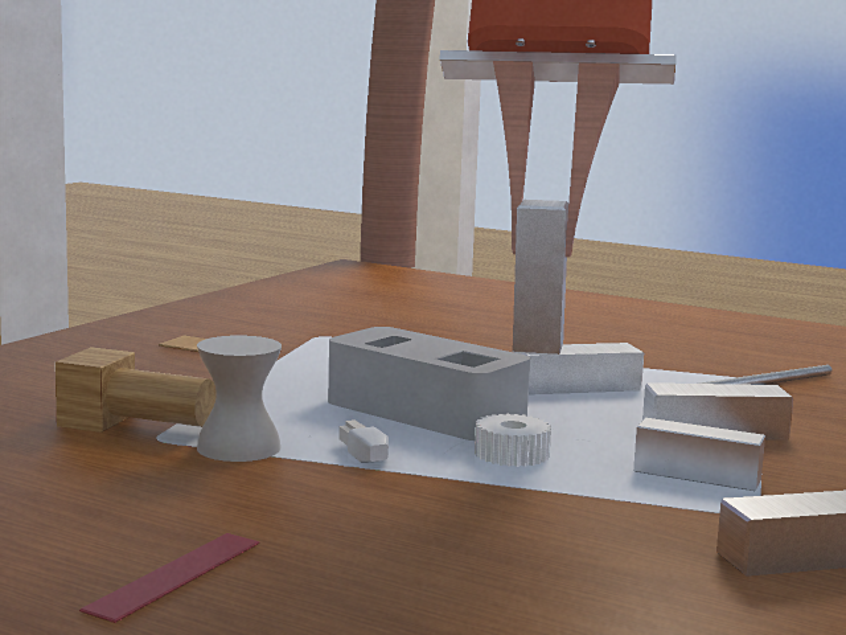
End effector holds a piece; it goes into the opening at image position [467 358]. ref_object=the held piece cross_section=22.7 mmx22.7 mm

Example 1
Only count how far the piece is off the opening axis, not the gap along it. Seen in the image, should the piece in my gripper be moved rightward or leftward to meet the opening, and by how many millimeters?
Leftward, 34.7 mm
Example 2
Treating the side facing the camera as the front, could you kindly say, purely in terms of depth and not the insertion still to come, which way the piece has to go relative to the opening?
Toward the back
